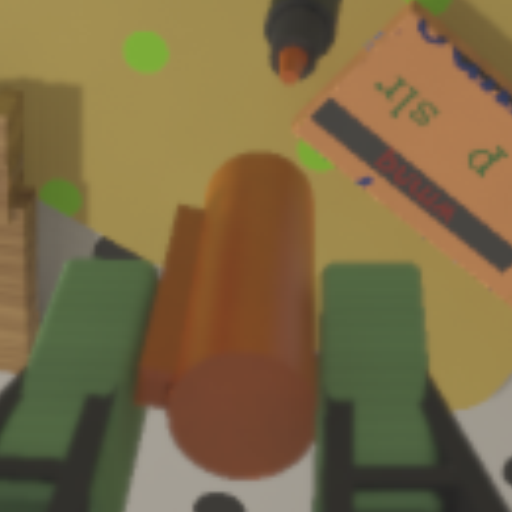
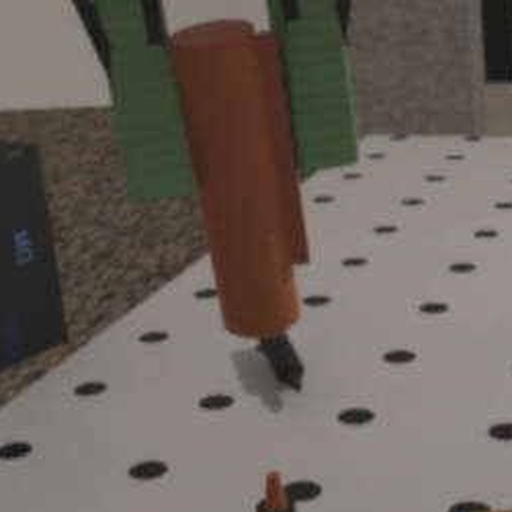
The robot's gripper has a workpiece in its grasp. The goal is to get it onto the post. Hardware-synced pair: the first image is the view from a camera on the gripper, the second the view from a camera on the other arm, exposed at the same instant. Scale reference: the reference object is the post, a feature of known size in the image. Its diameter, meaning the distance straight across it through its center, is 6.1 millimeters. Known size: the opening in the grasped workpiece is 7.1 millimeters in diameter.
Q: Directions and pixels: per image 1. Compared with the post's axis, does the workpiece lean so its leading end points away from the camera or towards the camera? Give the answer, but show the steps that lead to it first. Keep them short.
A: If it were straight, the workpiece would be seen about 31° from end-on
It's seen about 22° from end-on
Its back end leans 31 - 22 = 9° towards the camera, so its leading end points away from the camera
So: Away

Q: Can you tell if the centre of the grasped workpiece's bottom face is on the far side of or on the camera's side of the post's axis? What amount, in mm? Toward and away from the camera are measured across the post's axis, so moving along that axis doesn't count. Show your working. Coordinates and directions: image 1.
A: Image 1: leading end at (259, 201), post at (288, 77)
Image 2: leading end at (262, 319), post at (273, 474)
Let g be the gap along the axis, d the offset away from image 1's camera, and s the offset to the right in image 1
s ≈ 0.0 mm
In image 1 it looks 11.9 mm out along the axis: 0.44 g + 0.9 d = 11.9
In image 2 it looks 20.2 mm out along the axis: 0.88 g + 0.47 d + 0.04 s = 20.2
Solving: g = 21.5 mm, d = 2.7 mm
So: 2.7 mm to the far side

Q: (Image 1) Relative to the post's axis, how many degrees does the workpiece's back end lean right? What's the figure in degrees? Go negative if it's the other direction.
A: 3
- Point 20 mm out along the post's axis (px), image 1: (267, 168)
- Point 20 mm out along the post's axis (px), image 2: (261, 337)
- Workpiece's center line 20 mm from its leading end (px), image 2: (237, 179)
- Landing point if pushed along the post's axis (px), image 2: (274, 464)
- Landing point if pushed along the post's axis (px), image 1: (283, 100)

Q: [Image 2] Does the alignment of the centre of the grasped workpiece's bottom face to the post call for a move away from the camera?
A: No
